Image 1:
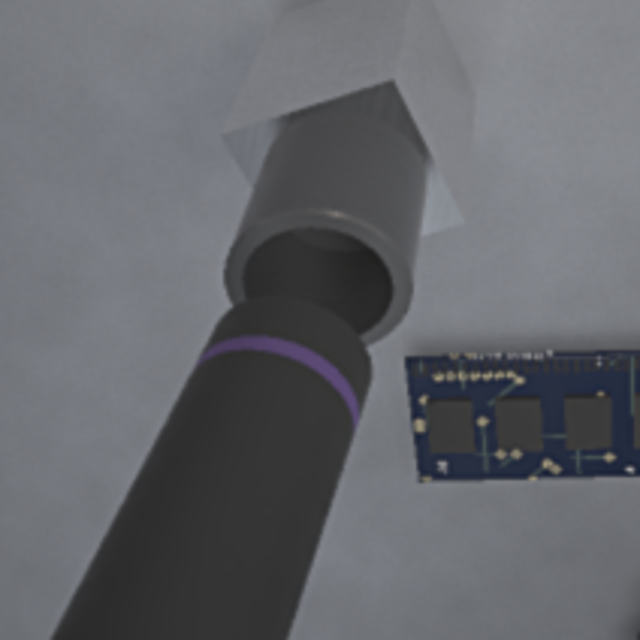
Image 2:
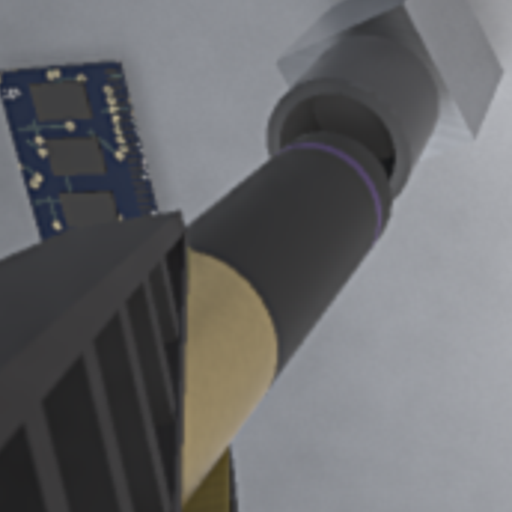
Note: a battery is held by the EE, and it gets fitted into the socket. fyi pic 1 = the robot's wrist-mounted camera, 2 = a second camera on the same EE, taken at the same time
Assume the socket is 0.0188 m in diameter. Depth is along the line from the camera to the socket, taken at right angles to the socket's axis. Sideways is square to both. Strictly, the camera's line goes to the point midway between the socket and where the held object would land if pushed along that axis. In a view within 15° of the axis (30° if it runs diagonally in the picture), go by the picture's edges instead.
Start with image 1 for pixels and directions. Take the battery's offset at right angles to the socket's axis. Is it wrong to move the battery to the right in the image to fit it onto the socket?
No

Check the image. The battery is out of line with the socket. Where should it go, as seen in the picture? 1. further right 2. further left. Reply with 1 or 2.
1

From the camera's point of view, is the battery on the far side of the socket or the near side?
The near side

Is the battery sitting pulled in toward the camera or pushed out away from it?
Pulled in toward the camera, 3.4 mm.

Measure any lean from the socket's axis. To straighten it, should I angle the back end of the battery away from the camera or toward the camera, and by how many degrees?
Toward the camera, 2 degrees

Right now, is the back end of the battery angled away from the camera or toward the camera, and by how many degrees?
Away from the camera, 2 degrees

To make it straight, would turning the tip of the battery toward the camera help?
No

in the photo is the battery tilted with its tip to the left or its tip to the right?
right

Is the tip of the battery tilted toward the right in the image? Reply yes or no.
yes
